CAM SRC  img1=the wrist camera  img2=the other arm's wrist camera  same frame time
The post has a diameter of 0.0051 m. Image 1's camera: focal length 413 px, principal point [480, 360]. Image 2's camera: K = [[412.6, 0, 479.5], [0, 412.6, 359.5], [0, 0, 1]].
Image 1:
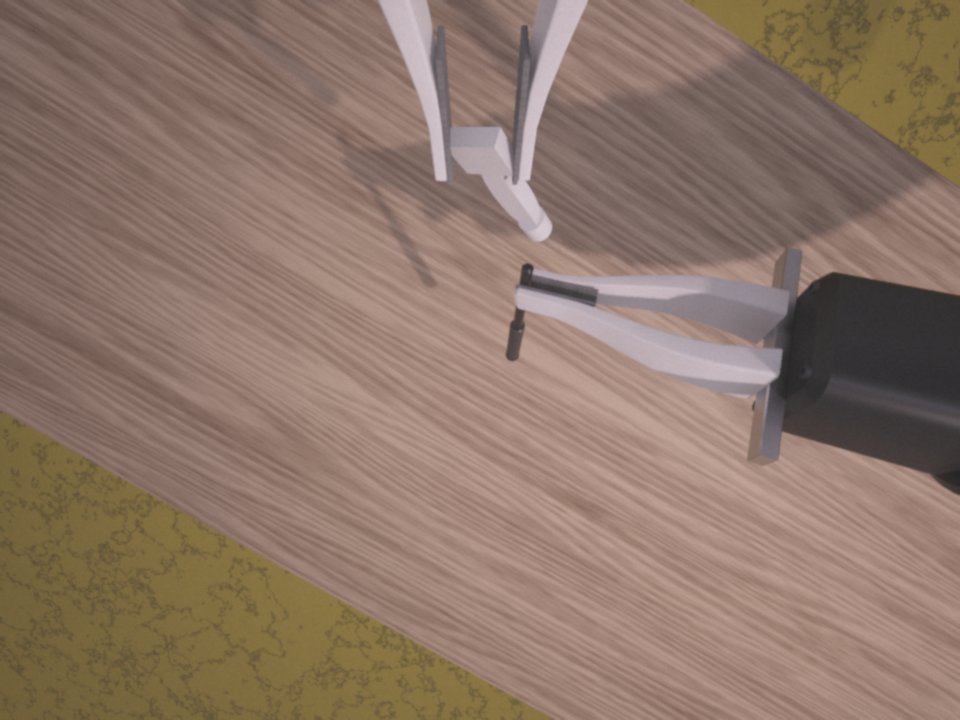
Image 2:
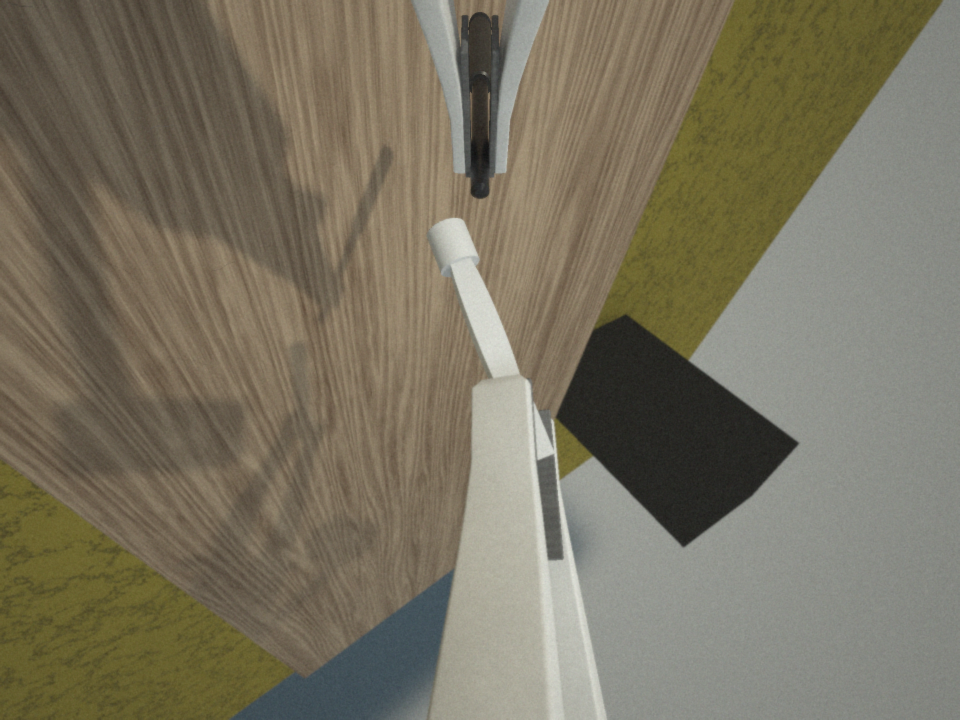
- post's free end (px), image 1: [527, 266]
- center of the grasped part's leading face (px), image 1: [539, 229]
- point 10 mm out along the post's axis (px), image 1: [530, 251]
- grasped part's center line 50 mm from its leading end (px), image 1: [485, 155]
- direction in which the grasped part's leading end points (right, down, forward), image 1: [0.43, 0.12, 0.90]
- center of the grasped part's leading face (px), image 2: [445, 229]
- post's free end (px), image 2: [480, 194]
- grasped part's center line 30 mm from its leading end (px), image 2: [489, 340]
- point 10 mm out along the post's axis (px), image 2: [480, 221]
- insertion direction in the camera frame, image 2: [0.00, -0.87, 0.49]
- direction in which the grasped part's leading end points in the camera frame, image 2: [-0.36, -0.92, 0.16]
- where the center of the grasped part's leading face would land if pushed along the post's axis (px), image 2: [447, 193]
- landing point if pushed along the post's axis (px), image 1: [535, 250]
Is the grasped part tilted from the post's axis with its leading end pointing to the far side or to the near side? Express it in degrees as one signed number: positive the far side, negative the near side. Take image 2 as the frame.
-19
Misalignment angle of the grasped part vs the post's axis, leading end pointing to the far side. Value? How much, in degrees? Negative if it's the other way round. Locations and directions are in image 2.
-19
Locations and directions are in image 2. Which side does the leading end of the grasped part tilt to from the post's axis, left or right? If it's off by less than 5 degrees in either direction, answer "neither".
left
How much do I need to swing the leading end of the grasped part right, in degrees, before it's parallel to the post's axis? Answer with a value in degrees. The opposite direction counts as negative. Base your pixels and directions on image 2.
22
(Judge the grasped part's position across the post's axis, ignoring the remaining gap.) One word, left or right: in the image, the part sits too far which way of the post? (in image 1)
right
